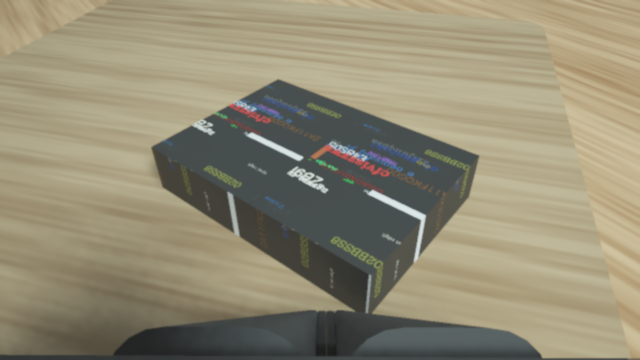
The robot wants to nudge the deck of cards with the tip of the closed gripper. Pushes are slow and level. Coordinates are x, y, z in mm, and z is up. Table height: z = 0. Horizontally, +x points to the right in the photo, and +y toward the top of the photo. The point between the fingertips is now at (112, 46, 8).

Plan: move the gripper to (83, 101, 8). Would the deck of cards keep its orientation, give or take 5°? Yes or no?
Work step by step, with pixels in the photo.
The push goes from (326, 340) to (241, 200).
In the photo, it goes mostly up.
The center of mass is at (312, 172). Projected to the push's height, it's at (313, 176).
The push's line passes left of the center of mass.
Pushing up, left of the center of mass, turns it clockwise.
Answer: No

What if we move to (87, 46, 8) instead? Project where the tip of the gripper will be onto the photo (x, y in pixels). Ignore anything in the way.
(228, 340)

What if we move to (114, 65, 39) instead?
(336, 199)
